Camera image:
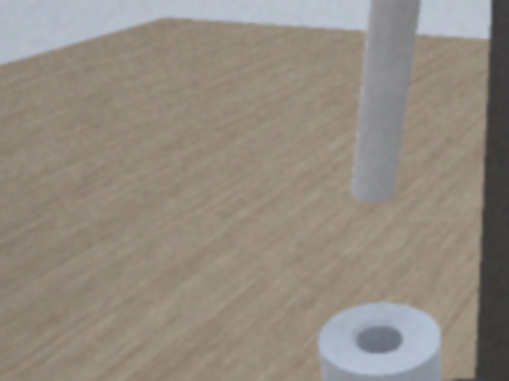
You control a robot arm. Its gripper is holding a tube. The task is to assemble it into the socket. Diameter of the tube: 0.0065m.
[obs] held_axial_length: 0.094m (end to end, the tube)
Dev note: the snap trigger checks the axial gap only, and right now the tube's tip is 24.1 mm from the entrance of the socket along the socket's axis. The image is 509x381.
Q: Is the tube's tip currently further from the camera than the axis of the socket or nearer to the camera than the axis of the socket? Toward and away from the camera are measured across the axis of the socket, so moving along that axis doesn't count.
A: Further
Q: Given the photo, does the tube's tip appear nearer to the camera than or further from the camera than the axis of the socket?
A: Further
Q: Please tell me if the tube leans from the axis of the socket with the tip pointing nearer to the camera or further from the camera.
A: Further
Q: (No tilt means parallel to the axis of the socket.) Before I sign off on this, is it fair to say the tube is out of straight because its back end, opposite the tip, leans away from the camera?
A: No
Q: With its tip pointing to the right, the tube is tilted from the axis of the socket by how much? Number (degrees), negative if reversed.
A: -8.8
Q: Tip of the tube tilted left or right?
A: Left
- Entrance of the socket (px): (379, 336)
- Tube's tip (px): (372, 191)
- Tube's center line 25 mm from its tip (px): (392, 23)
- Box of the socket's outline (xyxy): [355, 322, 403, 350]
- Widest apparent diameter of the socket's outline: 48 px
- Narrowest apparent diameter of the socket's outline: 28 px
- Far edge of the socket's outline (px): (378, 322)
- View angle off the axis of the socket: 54.2°
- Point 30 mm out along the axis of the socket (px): (370, 164)
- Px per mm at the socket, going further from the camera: 3.6
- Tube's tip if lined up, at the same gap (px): (372, 202)
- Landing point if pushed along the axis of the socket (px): (379, 322)
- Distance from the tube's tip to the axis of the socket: 4.0 mm
